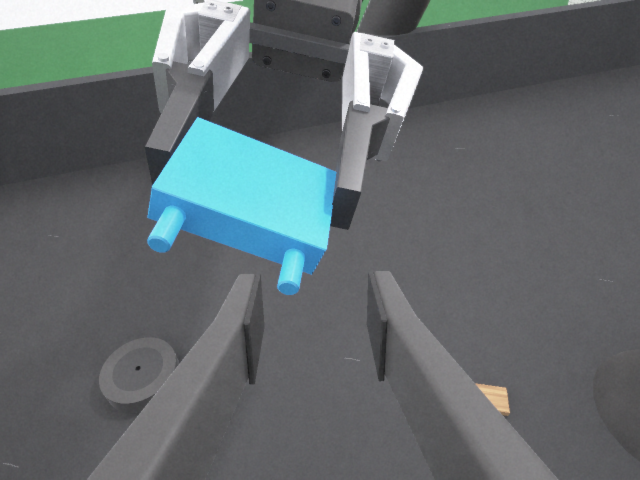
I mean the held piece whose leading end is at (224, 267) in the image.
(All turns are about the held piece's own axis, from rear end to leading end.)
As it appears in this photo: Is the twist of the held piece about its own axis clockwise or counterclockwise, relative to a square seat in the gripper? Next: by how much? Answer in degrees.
clockwise, 11.2 degrees
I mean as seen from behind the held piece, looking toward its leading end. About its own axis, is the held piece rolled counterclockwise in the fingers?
yes
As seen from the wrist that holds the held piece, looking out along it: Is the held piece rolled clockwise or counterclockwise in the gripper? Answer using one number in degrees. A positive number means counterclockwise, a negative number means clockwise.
+11.2
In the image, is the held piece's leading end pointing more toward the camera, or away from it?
toward
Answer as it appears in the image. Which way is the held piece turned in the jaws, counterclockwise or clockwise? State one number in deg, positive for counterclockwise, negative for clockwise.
-11.2
